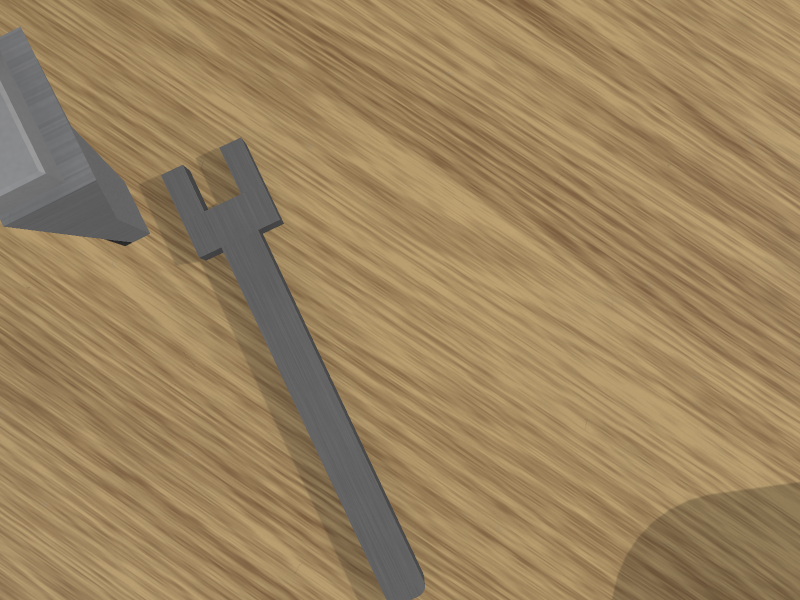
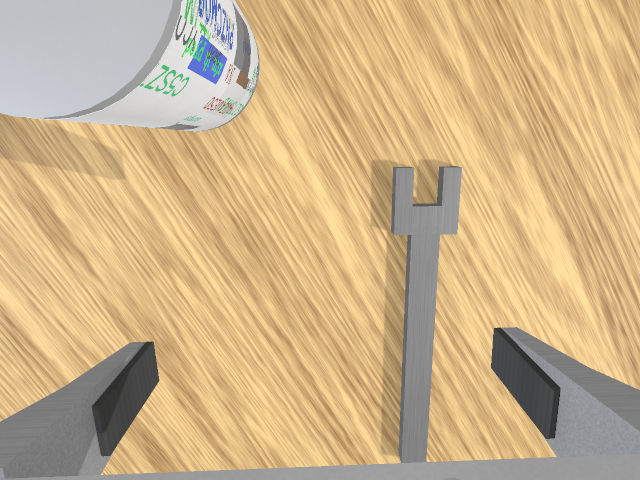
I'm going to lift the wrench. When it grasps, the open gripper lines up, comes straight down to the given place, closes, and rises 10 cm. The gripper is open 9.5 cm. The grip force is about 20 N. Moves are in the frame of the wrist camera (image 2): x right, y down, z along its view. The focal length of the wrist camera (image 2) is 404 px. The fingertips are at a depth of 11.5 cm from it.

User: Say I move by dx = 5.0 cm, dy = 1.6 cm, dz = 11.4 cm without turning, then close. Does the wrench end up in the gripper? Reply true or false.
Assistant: true
